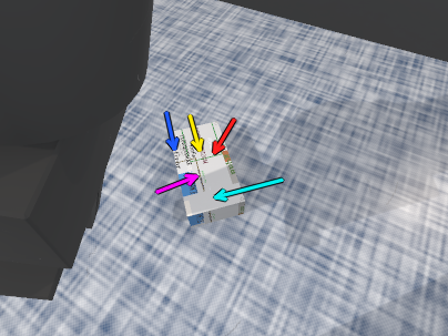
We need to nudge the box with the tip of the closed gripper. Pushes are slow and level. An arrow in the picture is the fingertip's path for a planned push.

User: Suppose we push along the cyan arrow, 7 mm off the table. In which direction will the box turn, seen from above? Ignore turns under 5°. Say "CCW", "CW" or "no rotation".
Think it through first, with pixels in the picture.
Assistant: The push goes from [281, 179] to [216, 197].
In the picture, it goes mostly left.
The center of mass is at [205, 171].
The push's line passes below the center of mass.
Pushing left, below the center of mass, turns it clockwise.
Answer: CW
